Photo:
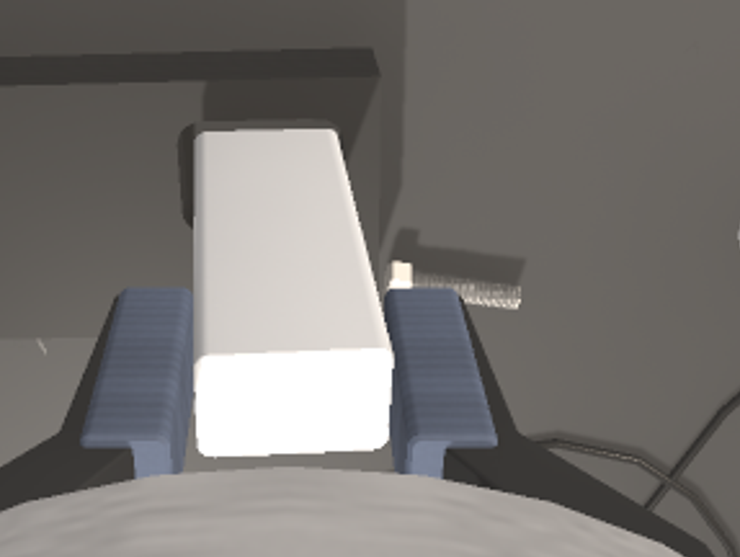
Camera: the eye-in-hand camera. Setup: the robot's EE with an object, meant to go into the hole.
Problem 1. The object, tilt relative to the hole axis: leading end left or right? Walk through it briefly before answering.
Leading end at (266, 172)
50 mm back along its center line: (286, 346)
If it were straight, that would be at (260, 306)
The difference has a component of 28.8 px right
At about 7.53 px/mm, that's 28.8 / 7.53 = 3.8 mm
Its tail end leans asin(3.8 / 50) = 4° that way, so its leading end points left
Final answer: left
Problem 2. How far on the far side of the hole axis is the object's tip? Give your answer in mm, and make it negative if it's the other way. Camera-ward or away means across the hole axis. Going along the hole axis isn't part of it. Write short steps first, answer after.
Leading end at (266, 172), hole at (261, 177)
Gap along the axis ≈ 3.7 mm
Pushed straight in, it lands at (266, 165)
Its miss has a component of 12.4 px closer to the camera
Scale that way ≈ 5.27 px/mm
Offset = 12.4 / 5.27 = 2.4 mm
Final answer: -2.4
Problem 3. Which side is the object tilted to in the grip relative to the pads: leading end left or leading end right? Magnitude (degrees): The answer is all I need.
left, 4°
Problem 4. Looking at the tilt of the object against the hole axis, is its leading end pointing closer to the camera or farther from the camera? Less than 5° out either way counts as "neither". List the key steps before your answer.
If it were straight, the object would be seen about 20° from end-on
It's seen about 28° from end-on
Its tail end leans 28 - 20 = 8° farther from the camera, so its leading end points closer to the camera
Final answer: closer
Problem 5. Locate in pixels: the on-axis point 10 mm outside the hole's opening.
(260, 198)
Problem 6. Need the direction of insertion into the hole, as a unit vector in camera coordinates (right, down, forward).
[0.00, -0.43, 0.90]
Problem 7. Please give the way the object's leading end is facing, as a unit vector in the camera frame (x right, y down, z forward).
[-0.07, -0.54, 0.84]
